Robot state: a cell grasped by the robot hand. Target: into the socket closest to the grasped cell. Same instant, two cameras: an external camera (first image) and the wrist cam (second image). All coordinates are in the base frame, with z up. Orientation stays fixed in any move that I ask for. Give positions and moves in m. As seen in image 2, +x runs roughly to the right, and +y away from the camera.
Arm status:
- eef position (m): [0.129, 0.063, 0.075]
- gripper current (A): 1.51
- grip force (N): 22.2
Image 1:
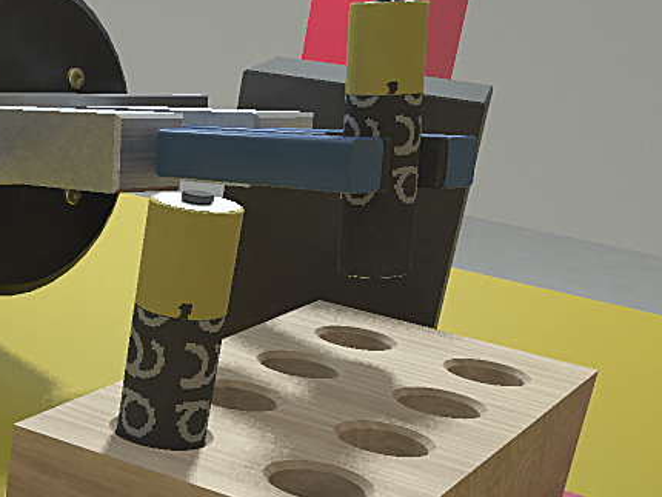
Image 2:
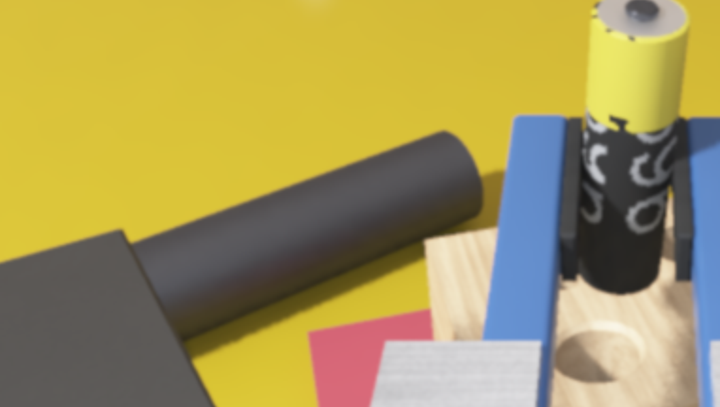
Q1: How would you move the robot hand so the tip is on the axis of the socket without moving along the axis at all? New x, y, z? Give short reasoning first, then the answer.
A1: Now at [0.129, 0.063, 0.075]
Move by [-0.003, -0.004, 0.000]
x: 0.129 - 0.003 = 0.126
y: 0.063 - 0.004 = 0.059
z: 0.075 + 0.000 = 0.075
Answer: [0.126, 0.059, 0.075]
